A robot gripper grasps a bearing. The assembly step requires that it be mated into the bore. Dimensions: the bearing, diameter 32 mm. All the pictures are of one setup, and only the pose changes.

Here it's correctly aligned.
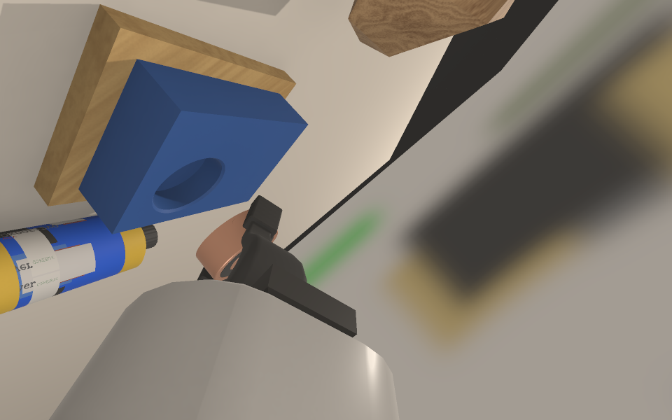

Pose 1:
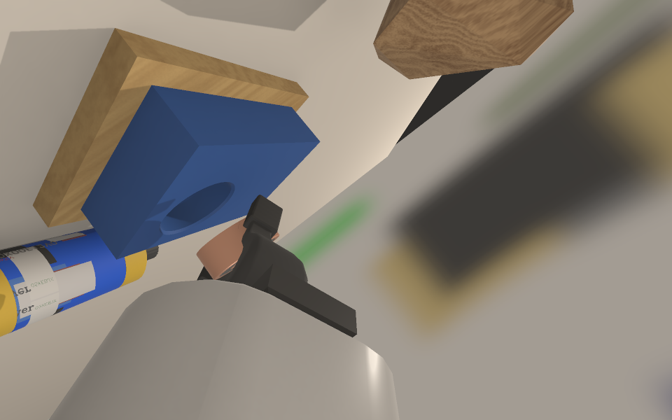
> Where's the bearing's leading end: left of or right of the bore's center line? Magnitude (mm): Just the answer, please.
4.2 mm right
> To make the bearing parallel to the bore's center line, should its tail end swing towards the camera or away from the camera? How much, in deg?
5° towards
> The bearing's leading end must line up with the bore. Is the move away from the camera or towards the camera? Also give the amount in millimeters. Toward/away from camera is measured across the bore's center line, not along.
1.4 mm towards
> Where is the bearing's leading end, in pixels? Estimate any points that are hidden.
(231, 233)
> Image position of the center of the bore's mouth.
(199, 208)

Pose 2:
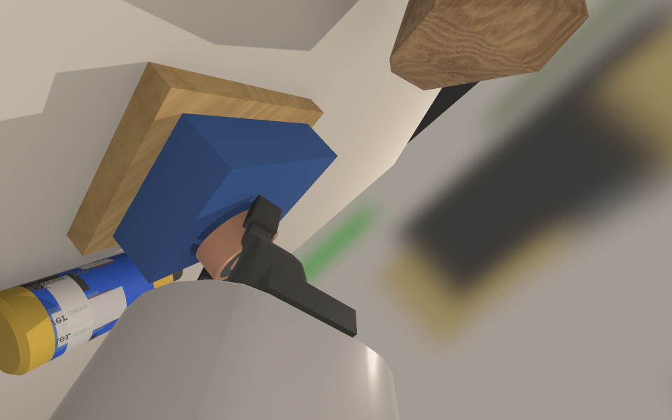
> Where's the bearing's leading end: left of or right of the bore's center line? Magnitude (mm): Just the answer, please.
0.1 mm left
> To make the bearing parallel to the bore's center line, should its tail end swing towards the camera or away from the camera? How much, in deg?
1° away
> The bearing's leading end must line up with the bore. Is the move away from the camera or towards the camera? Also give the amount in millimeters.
0.1 mm away
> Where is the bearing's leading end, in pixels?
(230, 233)
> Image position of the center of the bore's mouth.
(226, 229)

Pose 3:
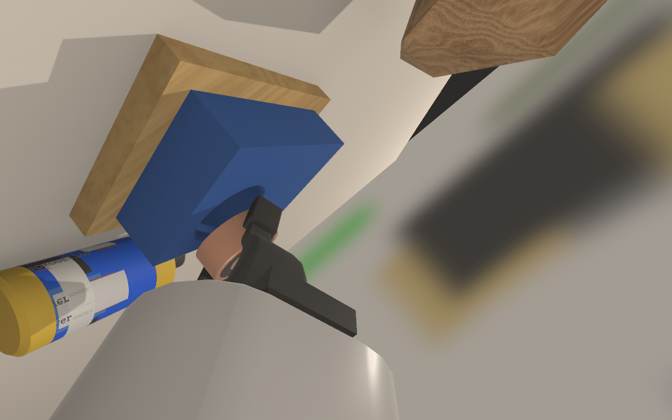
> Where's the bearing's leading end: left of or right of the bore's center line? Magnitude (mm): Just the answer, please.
5.7 mm left
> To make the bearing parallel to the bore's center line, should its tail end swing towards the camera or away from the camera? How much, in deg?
2° away
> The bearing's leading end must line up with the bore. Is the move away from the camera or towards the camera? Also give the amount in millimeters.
4.3 mm towards
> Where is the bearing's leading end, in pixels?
(230, 233)
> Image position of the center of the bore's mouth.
(231, 213)

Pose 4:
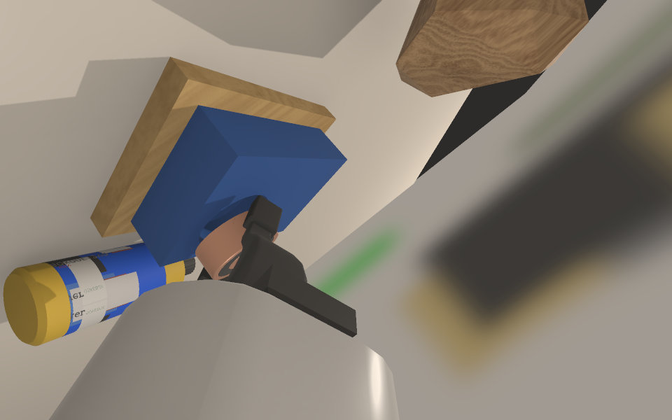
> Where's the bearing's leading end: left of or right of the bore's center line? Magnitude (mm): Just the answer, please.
4.7 mm left
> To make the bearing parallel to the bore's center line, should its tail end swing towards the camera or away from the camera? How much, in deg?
4° towards
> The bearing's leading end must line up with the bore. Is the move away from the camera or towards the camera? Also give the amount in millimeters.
5.3 mm away
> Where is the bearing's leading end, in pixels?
(230, 233)
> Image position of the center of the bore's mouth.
(235, 221)

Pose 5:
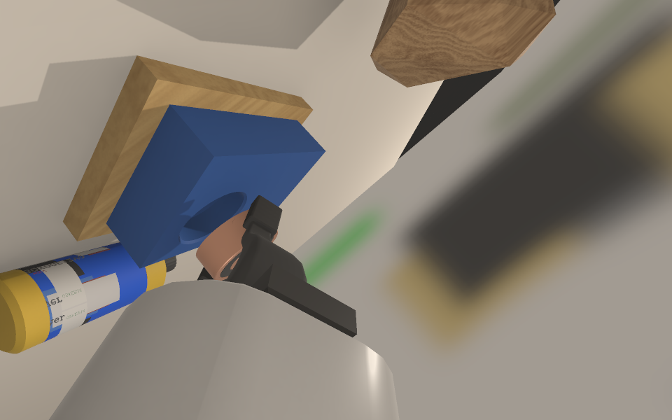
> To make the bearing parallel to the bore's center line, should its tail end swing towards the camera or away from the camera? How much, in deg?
0°
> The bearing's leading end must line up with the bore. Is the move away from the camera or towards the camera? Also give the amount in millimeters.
5.5 mm away
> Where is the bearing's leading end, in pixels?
(230, 233)
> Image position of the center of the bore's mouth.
(214, 218)

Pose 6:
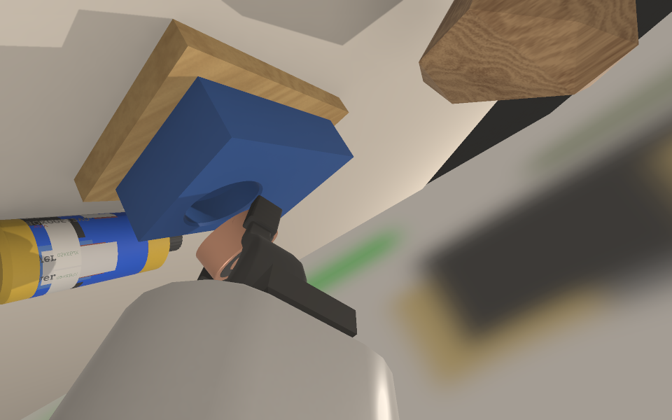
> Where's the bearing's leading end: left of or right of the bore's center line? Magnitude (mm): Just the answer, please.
3.6 mm left
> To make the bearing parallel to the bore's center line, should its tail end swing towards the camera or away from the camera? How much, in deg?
0°
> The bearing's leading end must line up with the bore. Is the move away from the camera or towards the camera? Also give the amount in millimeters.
4.3 mm towards
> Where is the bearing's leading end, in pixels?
(230, 233)
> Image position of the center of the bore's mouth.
(225, 204)

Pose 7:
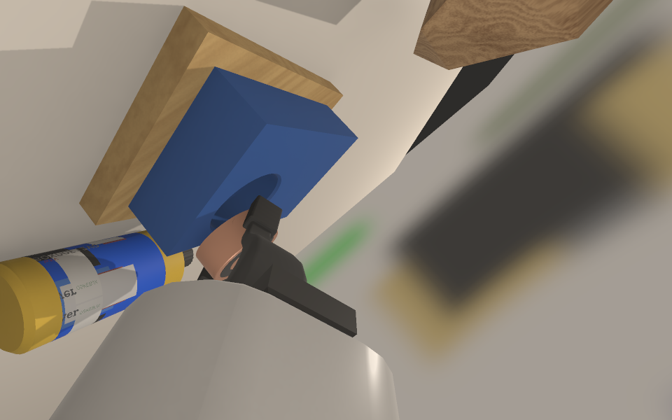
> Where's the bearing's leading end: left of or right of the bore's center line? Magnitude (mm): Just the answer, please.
13.2 mm left
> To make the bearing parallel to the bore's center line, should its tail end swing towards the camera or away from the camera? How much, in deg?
0°
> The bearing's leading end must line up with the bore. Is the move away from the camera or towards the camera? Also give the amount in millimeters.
10.5 mm towards
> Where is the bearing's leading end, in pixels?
(230, 233)
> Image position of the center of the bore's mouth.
(247, 203)
